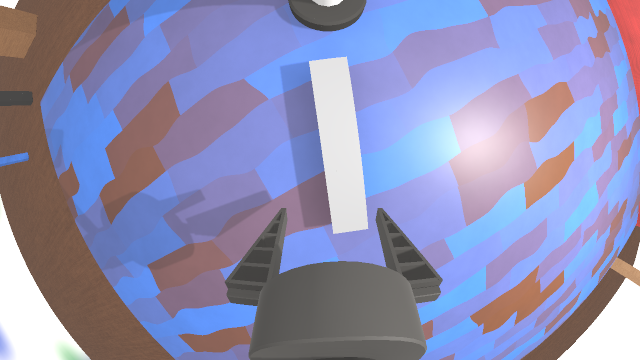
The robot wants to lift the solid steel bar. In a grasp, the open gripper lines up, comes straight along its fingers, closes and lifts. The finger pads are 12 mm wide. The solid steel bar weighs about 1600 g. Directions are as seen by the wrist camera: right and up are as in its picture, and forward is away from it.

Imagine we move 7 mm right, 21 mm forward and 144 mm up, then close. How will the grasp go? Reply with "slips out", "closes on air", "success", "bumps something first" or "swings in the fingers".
closes on air

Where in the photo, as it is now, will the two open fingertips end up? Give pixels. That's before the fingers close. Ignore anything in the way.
[300, 53] and [373, 55]
